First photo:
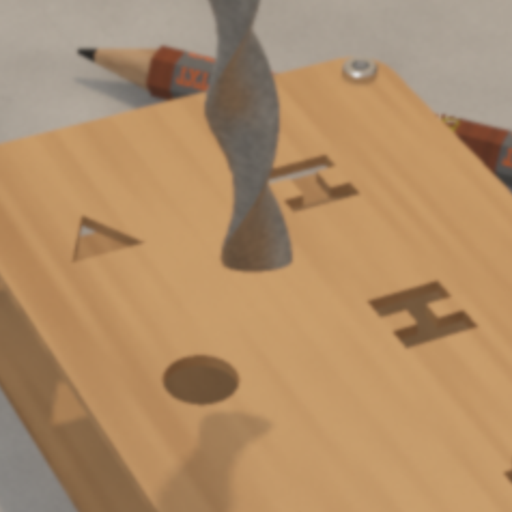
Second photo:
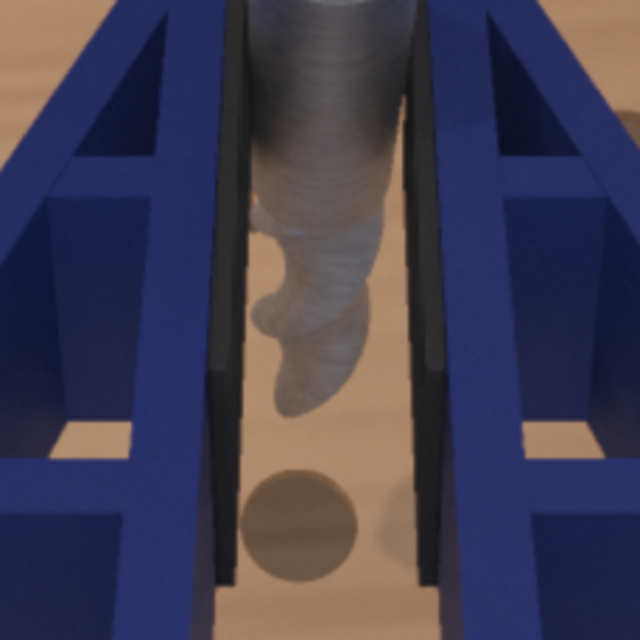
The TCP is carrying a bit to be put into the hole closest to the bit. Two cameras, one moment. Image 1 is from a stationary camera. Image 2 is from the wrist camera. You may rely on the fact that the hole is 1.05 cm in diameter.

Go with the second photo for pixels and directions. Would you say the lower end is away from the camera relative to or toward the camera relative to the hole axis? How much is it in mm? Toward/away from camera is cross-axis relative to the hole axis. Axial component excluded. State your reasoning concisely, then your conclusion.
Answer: The second photo: lower end at (306, 367), hole at (298, 524)
The first photo: lower end at (257, 261), hole at (201, 379)
Let g be the gap along the axis, d the offset away from the second photo's camera, and s the offset to the right in the second photo
s ≈ -0.6 mm
In the second photo it looks 13.0 mm out along the axis: 0.32 g + 0.95 d = 13.0
In the first photo it looks 15.6 mm out along the axis: 0.76 g + 0.18 d - 0.62 s = 15.6
Solving: g = 18.3 mm, d = 7.5 mm
Final answer: Away, 7.5 mm

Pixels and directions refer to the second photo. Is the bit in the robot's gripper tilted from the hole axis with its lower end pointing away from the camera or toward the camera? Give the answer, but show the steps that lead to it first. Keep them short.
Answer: If it were straight, the bit would be seen about 22° from end-on
It's seen about 16° from end-on
Its top leans 22 - 16 = 6° toward the camera, so its lower end points away from the camera
Final answer: Away

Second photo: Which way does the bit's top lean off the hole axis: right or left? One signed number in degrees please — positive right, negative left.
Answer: 0
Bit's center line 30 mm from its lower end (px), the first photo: (238, 73)
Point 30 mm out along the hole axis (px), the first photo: (203, 200)
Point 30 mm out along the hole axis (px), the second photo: (310, 402)
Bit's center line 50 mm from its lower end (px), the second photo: (320, 160)
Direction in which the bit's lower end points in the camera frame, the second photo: [-0.03, 0.39, 0.92]
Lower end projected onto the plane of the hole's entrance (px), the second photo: (299, 443)
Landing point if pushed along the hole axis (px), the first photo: (253, 367)
